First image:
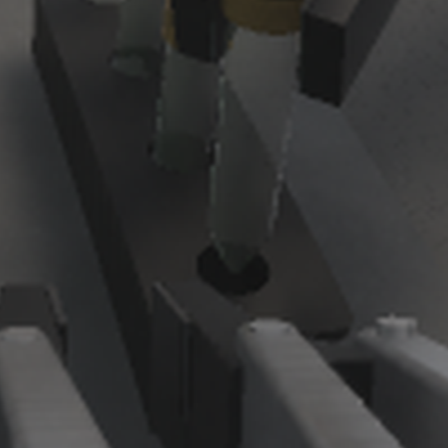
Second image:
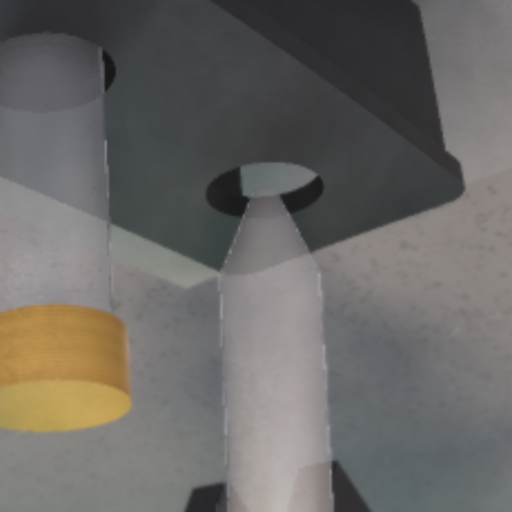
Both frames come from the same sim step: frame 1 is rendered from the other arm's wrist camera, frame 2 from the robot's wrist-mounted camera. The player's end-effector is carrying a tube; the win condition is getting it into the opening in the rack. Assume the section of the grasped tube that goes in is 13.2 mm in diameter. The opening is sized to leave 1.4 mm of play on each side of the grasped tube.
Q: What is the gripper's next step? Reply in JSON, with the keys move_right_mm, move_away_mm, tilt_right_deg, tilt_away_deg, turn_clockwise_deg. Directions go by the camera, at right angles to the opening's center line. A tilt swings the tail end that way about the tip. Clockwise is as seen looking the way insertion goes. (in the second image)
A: {"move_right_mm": 0.0, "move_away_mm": 0.2, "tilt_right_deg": 2, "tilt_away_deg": -4, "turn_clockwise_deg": 0}
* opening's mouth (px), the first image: x=233, y=268
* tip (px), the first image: x=233, y=266
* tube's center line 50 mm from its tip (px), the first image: x=260, y=72
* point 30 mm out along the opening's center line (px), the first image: x=257, y=154
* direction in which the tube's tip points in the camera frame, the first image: [0.06, 0.65, 0.75]
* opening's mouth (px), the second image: x=264, y=191
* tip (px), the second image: x=265, y=192
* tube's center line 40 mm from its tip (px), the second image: x=279, y=485
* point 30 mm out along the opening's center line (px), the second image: x=284, y=401
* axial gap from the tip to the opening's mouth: 0.3 mm
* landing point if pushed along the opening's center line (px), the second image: x=264, y=191
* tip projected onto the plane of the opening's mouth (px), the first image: x=233, y=267
